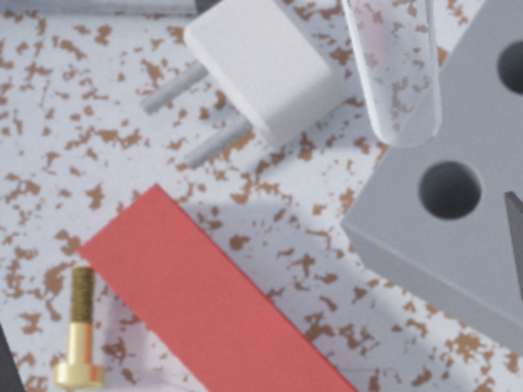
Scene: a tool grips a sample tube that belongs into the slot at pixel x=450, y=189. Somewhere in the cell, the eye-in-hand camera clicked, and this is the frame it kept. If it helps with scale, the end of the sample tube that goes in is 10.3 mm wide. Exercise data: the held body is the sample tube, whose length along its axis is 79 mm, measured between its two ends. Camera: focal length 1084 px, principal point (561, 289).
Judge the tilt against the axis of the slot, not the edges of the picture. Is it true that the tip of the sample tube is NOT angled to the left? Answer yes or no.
no
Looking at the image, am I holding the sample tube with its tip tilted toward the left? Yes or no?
Yes
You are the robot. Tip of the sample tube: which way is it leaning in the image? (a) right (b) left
b
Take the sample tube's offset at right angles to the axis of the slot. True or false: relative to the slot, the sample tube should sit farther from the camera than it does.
True
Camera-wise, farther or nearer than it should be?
Nearer
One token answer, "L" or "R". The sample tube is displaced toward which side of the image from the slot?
L
